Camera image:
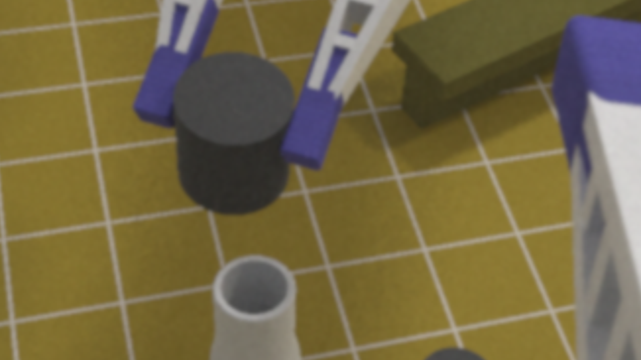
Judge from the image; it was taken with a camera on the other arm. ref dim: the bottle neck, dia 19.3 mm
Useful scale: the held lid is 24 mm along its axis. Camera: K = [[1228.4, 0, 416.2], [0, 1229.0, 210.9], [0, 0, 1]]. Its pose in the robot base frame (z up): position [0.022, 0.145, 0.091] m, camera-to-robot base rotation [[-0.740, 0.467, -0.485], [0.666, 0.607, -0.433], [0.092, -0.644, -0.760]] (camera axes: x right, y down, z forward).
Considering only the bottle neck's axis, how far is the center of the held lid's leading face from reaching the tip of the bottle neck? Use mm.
39 mm
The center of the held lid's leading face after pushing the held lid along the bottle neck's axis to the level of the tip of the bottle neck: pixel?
(237, 282)
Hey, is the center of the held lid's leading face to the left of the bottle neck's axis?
Yes
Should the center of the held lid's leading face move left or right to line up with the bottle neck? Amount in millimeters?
Right, 4 mm
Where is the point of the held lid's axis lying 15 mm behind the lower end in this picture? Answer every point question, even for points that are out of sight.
(234, 126)
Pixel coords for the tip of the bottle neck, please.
(254, 287)
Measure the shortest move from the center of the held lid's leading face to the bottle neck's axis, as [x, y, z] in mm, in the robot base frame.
[-2.2, 3.6, 0.0]
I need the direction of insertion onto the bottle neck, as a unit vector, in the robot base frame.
[0.00, 0.00, -1.00]
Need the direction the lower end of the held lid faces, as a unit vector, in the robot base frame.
[-0.04, -0.09, -0.99]
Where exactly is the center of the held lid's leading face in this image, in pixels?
(234, 170)
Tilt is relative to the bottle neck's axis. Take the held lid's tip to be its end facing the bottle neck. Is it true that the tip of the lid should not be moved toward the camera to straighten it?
No
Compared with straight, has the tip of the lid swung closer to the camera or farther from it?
farther
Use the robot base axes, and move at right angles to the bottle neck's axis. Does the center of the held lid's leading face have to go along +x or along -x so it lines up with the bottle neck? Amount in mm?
-x, 2 mm
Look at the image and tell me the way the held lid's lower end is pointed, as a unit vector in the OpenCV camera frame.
[-0.12, 0.57, 0.82]
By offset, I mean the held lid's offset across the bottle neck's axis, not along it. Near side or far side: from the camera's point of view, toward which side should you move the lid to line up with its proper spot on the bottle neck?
Near side
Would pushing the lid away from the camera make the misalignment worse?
Yes
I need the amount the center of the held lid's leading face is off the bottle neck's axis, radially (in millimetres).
4 mm
